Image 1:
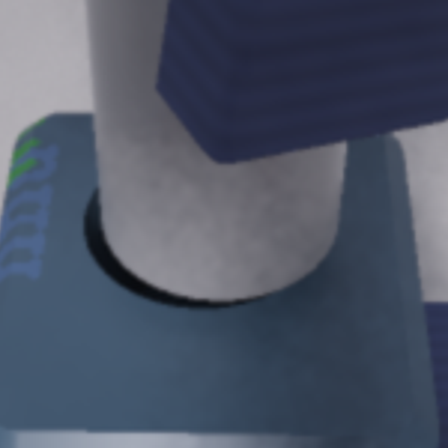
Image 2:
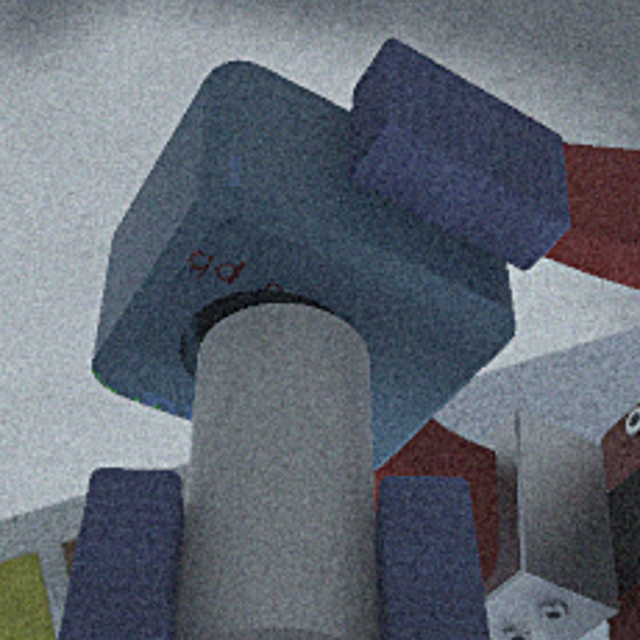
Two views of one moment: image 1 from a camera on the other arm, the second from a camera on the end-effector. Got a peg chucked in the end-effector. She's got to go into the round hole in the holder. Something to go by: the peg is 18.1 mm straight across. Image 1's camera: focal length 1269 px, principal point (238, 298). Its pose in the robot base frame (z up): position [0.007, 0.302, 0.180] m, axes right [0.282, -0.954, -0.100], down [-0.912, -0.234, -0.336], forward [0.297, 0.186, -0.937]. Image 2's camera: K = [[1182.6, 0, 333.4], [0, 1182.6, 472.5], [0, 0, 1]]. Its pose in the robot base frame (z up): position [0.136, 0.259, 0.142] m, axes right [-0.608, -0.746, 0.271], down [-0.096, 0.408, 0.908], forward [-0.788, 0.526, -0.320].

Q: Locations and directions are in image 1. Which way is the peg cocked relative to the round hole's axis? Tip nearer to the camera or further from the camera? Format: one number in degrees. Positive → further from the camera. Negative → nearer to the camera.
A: 0
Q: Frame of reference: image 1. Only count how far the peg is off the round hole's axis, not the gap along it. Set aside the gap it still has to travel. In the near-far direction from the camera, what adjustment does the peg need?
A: Move it farther from the camera.
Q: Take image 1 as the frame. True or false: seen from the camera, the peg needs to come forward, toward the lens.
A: False
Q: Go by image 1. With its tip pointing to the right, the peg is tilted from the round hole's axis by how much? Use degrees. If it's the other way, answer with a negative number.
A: 0
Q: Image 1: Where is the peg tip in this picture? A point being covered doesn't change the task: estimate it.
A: (220, 231)
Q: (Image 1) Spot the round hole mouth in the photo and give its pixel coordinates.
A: (202, 220)
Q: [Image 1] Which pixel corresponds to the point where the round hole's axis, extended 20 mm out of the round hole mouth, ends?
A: (202, 6)
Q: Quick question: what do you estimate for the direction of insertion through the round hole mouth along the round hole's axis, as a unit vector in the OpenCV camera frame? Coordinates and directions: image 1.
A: [-0.02, 0.67, 0.74]
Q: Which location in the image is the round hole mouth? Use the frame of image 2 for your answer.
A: (267, 353)
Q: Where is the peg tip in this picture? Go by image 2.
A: (284, 351)
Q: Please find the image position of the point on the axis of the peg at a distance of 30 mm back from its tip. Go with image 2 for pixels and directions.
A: (278, 592)
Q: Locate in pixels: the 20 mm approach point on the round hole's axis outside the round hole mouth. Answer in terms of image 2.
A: (261, 505)
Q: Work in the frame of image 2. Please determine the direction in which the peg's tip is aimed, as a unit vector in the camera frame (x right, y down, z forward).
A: [-0.01, -0.79, 0.61]
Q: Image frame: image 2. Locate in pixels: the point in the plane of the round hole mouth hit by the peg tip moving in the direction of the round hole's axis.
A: (284, 350)
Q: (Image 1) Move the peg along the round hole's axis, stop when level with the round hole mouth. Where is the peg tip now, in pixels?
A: (220, 232)
